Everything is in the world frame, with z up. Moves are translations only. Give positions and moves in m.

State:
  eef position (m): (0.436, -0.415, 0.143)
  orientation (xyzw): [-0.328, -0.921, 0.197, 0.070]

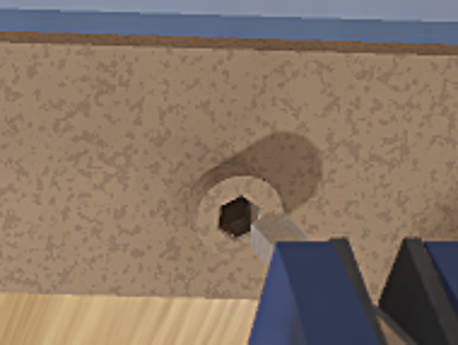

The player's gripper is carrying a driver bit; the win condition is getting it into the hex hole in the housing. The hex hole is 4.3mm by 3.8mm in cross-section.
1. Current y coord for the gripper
-0.415
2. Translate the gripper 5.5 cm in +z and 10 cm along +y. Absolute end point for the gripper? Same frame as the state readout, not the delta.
(0.436, -0.315, 0.198)
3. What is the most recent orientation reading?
[-0.328, -0.921, 0.197, 0.070]
